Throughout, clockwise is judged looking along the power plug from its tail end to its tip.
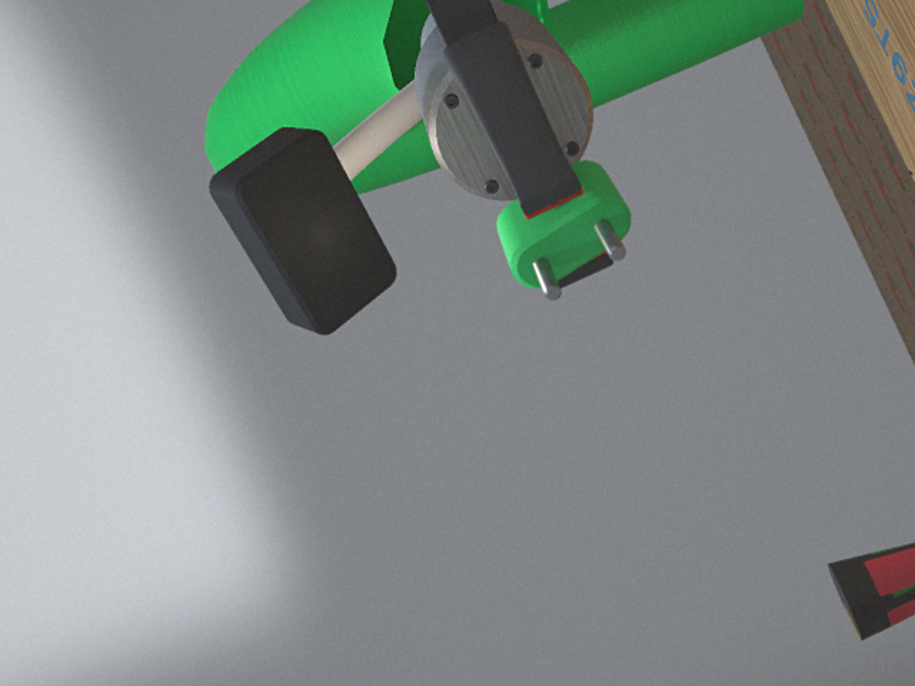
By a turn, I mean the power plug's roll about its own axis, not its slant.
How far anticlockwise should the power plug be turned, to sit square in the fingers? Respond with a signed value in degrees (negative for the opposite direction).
9

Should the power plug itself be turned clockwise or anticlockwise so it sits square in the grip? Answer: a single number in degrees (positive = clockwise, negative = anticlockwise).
-9
